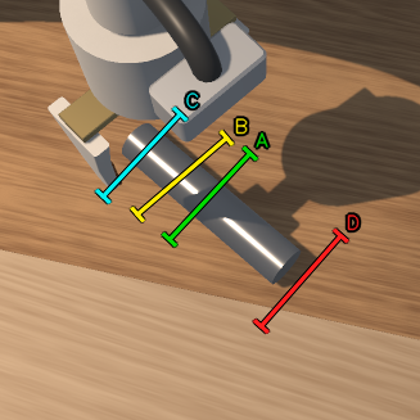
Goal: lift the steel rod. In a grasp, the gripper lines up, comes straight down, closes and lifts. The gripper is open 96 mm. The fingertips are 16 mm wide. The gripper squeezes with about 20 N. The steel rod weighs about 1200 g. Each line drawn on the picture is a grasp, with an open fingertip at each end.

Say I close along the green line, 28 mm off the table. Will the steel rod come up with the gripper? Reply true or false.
false
